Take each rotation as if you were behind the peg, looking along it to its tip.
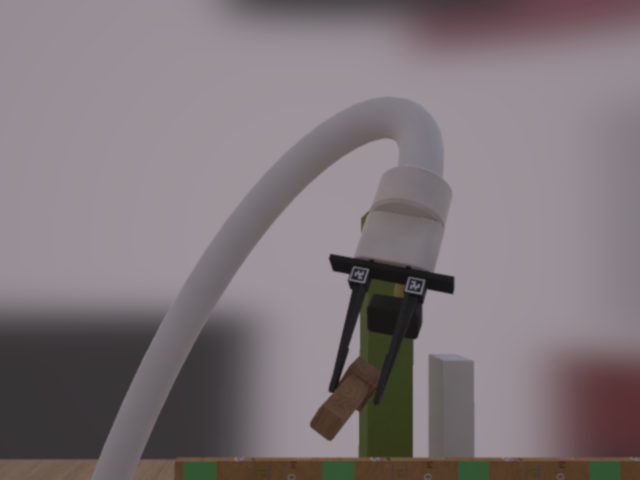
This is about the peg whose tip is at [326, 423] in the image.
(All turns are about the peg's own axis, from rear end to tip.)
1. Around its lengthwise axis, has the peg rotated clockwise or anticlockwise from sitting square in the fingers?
anticlockwise
